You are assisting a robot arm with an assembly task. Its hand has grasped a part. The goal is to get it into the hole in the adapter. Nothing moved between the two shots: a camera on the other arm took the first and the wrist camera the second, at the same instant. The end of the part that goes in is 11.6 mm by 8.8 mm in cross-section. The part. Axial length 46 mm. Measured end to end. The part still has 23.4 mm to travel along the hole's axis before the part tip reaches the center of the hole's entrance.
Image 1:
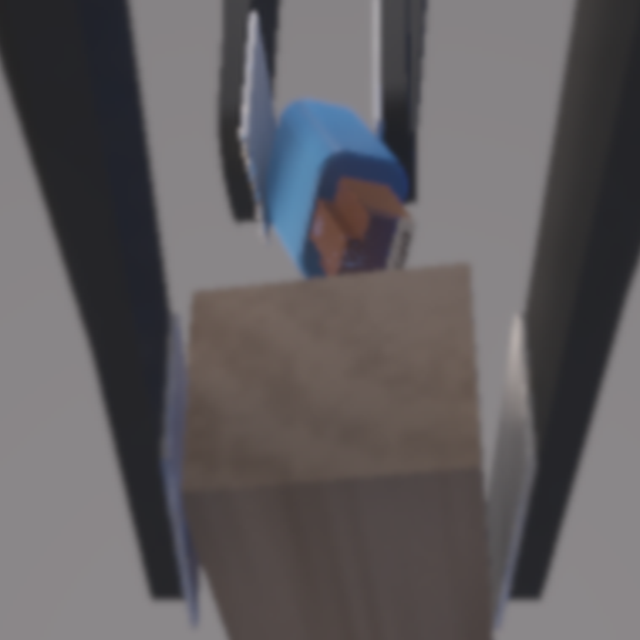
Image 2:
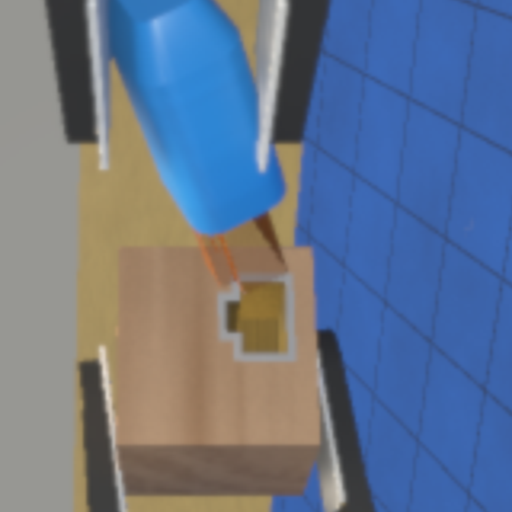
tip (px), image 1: (381, 264)
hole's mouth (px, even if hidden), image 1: (412, 405)
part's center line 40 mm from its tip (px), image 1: (312, 166)
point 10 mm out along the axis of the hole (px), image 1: (411, 345)
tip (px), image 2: (250, 259)
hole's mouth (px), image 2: (263, 317)
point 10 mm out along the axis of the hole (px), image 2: (268, 290)
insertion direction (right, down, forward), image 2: [0.01, 0.38, 0.93]
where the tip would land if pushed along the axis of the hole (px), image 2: (241, 325)
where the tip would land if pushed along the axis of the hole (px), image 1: (382, 399)
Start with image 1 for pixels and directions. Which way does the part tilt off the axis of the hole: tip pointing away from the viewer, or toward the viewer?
toward
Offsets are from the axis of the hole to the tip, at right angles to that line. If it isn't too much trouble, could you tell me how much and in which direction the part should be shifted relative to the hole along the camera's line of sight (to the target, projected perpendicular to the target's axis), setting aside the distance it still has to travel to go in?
1.1 mm away from the camera
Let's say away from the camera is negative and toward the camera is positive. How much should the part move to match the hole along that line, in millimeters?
-1.1 mm
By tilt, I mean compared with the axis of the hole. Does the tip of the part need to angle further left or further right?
Further left
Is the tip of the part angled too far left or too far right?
Too far right
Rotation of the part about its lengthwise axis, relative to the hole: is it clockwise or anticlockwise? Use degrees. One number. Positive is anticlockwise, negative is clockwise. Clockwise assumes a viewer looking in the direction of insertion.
25
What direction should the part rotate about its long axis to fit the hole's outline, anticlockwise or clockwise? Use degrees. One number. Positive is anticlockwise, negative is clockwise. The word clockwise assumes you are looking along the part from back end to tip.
-25
